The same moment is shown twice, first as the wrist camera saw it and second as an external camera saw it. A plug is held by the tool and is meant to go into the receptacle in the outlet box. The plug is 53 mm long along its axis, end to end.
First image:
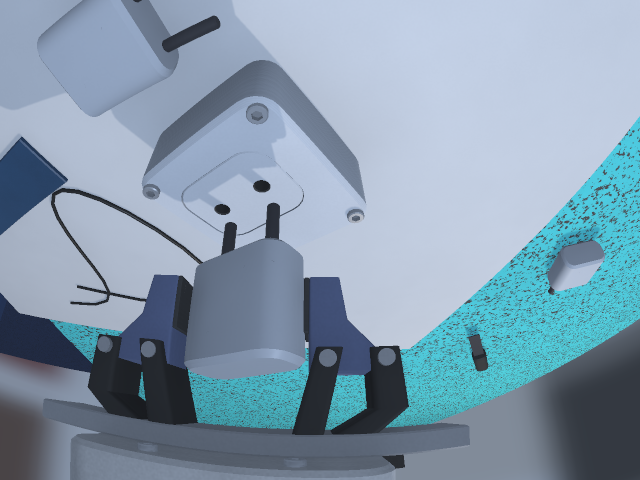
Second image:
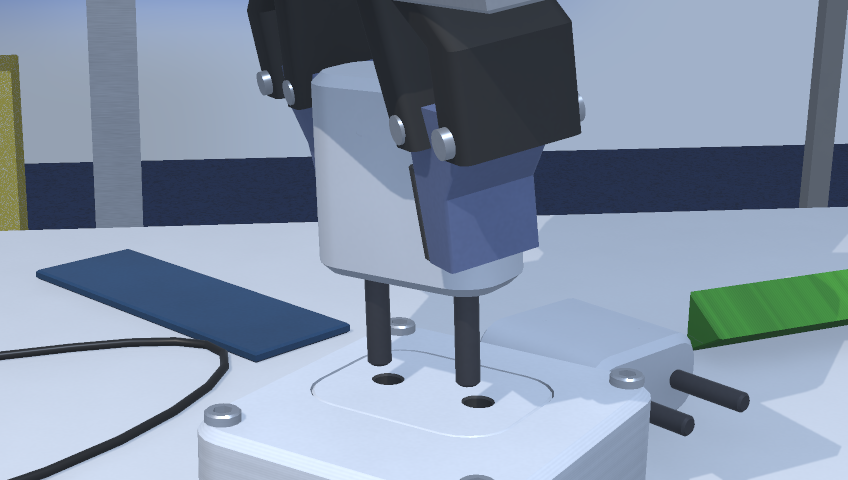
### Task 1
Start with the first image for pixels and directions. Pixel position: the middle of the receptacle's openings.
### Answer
(241, 198)
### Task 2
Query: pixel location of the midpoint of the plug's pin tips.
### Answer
(251, 215)
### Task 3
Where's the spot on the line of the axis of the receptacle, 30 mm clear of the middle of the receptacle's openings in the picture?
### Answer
(233, 272)
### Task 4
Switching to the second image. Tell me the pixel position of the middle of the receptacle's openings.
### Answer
(432, 390)
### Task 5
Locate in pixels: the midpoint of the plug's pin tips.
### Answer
(423, 373)
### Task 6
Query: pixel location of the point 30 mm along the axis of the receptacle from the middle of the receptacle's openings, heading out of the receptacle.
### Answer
(436, 229)
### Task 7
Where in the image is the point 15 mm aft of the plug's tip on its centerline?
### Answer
(420, 292)
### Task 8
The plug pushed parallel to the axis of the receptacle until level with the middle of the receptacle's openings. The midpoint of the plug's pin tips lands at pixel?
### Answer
(422, 399)
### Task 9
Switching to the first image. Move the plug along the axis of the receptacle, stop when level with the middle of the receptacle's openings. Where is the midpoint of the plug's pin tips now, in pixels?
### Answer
(252, 204)
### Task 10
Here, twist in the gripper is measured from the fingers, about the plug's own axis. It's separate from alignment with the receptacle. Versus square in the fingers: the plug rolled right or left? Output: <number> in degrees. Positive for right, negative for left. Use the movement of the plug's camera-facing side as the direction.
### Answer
-30
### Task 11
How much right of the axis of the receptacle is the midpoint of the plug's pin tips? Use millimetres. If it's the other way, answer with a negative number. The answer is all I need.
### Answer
4.2
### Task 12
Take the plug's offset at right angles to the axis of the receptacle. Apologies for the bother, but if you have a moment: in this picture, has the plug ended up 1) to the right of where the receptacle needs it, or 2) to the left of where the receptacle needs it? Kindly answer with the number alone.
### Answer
1
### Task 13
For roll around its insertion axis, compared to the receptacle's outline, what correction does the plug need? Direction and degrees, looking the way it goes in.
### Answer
Counterclockwise 3°
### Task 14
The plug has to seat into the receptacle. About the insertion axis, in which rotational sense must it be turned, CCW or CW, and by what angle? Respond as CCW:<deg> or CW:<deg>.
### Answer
CCW:3
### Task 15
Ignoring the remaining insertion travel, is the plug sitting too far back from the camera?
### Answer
Yes.
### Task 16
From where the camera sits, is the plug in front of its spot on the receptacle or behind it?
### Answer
behind
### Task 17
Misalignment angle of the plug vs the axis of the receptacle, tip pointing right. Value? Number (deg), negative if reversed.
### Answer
0
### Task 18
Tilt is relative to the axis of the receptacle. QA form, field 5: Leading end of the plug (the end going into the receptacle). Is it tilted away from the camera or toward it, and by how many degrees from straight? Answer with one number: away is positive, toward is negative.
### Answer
-3°
